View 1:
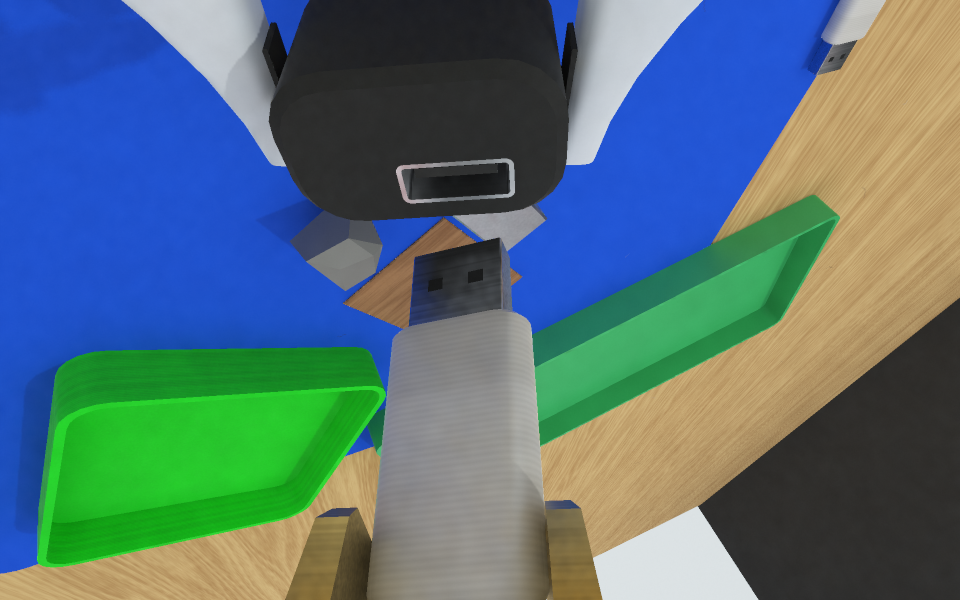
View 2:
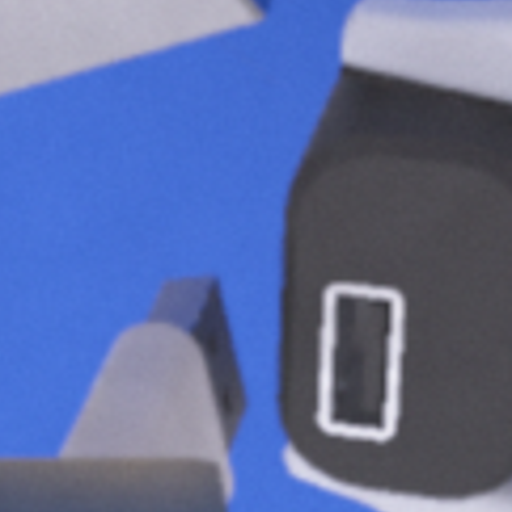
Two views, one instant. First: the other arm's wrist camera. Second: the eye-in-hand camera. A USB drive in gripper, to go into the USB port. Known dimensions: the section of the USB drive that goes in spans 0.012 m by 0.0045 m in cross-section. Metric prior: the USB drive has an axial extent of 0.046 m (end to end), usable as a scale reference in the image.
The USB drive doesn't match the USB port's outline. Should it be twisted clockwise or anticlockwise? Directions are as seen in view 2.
clockwise
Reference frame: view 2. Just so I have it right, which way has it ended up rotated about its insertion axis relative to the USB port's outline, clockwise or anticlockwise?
Anticlockwise
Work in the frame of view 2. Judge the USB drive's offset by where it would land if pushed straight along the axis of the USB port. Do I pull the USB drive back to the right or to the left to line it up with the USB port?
right
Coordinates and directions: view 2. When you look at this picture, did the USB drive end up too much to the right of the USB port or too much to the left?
left
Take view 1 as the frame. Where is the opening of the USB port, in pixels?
(456, 181)
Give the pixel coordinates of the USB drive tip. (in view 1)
(462, 256)
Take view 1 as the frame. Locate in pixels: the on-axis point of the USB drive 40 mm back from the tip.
(456, 593)
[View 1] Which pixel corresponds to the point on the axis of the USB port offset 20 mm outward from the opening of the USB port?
(452, 325)
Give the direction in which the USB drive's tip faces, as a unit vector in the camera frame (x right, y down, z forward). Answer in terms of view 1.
[-0.02, -0.81, 0.59]
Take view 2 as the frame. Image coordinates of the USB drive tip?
(207, 342)
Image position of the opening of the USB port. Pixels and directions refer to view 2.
(360, 362)
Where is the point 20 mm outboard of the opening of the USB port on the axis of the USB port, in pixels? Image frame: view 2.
(314, 494)
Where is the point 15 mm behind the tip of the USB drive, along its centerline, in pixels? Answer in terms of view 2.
(165, 437)
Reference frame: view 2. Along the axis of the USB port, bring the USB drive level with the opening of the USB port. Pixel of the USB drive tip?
(210, 335)
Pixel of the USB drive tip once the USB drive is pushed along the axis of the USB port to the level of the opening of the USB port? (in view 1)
(462, 250)
